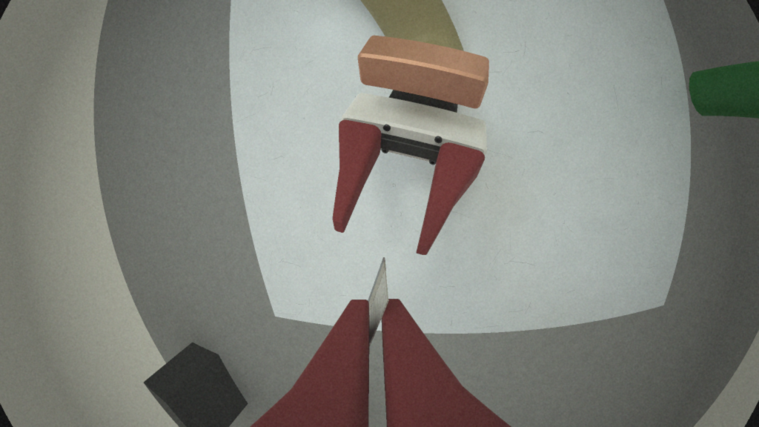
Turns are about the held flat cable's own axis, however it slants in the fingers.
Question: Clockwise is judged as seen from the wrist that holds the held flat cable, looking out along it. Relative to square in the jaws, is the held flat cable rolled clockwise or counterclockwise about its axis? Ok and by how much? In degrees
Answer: Clockwise, 17.8 deg
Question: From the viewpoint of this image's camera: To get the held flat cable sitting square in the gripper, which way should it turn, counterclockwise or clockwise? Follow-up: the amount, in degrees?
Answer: Counterclockwise, 17.8 deg
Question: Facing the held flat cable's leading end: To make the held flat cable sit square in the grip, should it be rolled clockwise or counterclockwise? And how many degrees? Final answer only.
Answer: Clockwise, 17.8 deg
